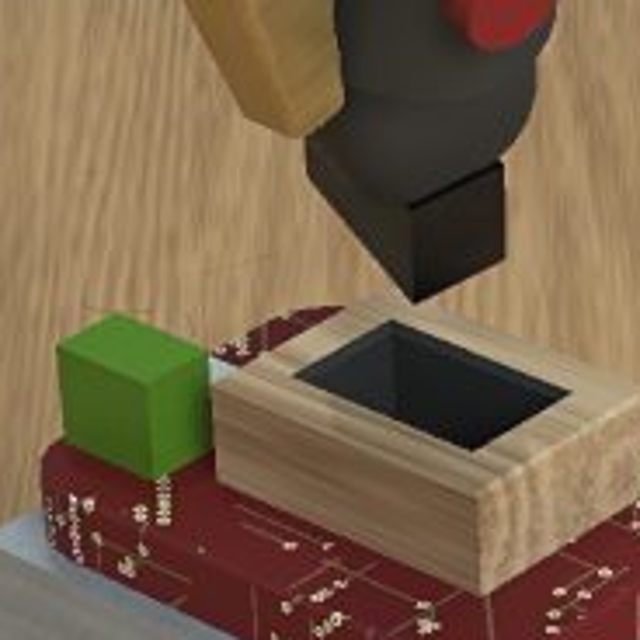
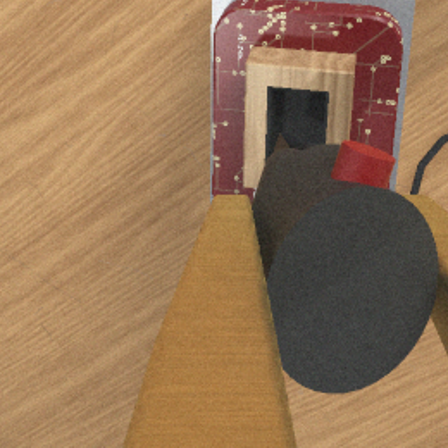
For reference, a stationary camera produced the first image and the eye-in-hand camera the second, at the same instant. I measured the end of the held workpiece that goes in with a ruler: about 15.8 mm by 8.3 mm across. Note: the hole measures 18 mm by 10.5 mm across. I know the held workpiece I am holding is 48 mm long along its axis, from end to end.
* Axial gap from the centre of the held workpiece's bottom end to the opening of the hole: 13 mm
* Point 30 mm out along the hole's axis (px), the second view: (276, 218)
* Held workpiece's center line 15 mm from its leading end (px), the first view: (400, 86)
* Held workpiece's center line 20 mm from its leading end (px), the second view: (308, 214)
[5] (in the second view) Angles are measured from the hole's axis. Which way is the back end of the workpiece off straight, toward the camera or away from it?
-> Toward the camera, by 17°.
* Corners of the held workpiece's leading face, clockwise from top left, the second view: (279, 133), (320, 145), (294, 220), (254, 209)
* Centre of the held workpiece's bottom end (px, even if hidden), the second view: (287, 177)
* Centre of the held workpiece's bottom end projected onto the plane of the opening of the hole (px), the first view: (411, 375)
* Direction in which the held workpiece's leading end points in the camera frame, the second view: [-0.03, -0.12, 0.99]
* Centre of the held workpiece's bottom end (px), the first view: (405, 222)
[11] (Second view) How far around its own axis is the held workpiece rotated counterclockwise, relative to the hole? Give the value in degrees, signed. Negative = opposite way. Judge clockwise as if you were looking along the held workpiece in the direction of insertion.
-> -16
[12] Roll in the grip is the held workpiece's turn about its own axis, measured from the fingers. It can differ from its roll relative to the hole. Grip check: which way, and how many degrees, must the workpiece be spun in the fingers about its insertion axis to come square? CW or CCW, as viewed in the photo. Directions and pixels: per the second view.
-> CCW 17°
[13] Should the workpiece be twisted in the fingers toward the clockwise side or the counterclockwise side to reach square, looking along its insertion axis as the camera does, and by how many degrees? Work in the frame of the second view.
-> the counterclockwise side, 17 degrees
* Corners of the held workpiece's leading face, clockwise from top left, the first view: (311, 182), (397, 140), (500, 262), (413, 306)
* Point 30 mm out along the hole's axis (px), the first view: (417, 31)
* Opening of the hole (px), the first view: (430, 384)
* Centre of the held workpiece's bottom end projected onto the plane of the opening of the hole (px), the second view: (294, 142)
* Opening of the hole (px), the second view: (295, 133)
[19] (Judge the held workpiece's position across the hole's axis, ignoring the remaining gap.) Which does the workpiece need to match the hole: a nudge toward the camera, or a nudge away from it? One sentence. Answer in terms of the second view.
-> It needs a nudge toward the camera.
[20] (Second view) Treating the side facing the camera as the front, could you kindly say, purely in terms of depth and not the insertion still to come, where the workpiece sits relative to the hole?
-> Behind it
